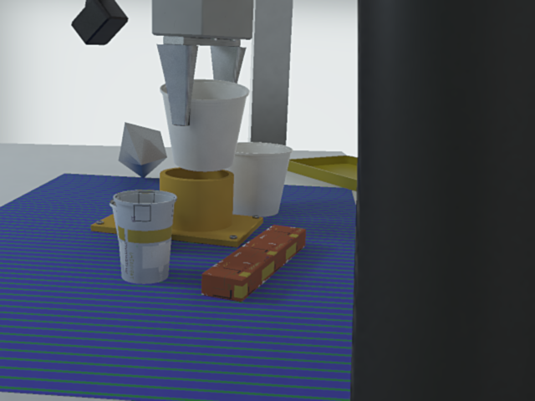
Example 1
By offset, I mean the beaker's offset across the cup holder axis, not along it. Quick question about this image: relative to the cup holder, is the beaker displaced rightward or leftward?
It's displaced rightward.

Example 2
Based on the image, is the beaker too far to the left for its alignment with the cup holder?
No

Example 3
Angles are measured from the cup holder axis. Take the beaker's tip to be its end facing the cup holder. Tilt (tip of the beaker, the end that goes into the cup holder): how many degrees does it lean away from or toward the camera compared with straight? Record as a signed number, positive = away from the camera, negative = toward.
10°
